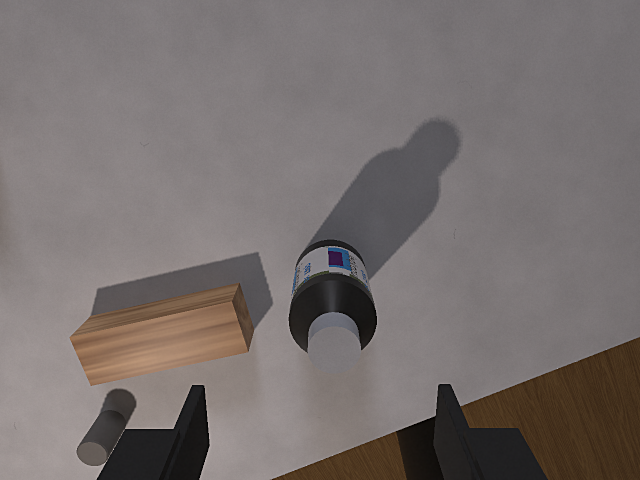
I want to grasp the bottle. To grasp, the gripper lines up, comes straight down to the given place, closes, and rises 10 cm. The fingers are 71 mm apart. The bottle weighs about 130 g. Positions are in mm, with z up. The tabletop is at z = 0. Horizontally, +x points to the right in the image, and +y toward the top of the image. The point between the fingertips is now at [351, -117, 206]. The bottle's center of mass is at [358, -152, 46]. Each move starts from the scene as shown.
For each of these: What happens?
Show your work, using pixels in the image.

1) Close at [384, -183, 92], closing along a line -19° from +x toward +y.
Open fingertips: [319, 365] and [434, 399]
Their height above the table: 92 mm
Way in: a finger hits the bottle at [320, 364].
Answer: A finger hits the bottle on the way in.

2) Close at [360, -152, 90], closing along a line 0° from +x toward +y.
Open fingertips: [273, 331] and [400, 332]
Their height above the table: 90 mm
Way in: clear.
The fingers overlap it by 19 mm from their tips.
Width at the pads: 28 mm
Once gripped, the pads press on it head-on.
Weight: about 130 g
Center of mass: [331, 299], 0 mm horizontally from the middle of where it's gripped
The pads can hold that.
Answer: It's held firmly, and lifts cleanly.

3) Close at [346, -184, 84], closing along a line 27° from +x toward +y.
Open fingertips: [258, 399] and [365, 352]
Their height above the table: 84 mm
Way in: a finger hits the bottle at [359, 356].
Answer: A finger hits the bottle on the way in.

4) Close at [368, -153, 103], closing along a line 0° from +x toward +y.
Open fingertips: [285, 347] and [417, 346]
Their height above the table: 103 mm
Way in: clear.
The fingers overlap it by 6 mm from their tips.
Width at the pads: 28 mm
Once gripped, the pads press on it head-on.
Weight: about 130 g
Center of mass: [331, 299], 2 mm horizontally from the middle of where it's gripped
The pads can hold that.
Answer: It's held firmly, and lifts cleanly.

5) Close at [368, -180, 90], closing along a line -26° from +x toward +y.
Open fingertips: [293, 352] and [402, 399]
Their height above the table: 90 mm
Way in: clear.
The fingers overlap it by 19 mm from their tips.
They meet a corner or a slope.
That's too steep for friction to hold.
Answer: It slips out as the fingers close.

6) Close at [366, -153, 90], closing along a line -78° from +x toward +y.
Open fingertips: [334, 276] and [359, 387]
Their height above the table: 90 mm
Way in: clear.
The fingers overlap it by 20 mm from their tips.
Width at the pads: 28 mm
Once gripped, the pads press on it about 20° from head-on.
Weight: about 130 g
Center of mass: [331, 299], 5 mm horizontally from the middle of where it's gripped
The pads can hold that.
Answer: It's held firmly, and lifts cleanly.
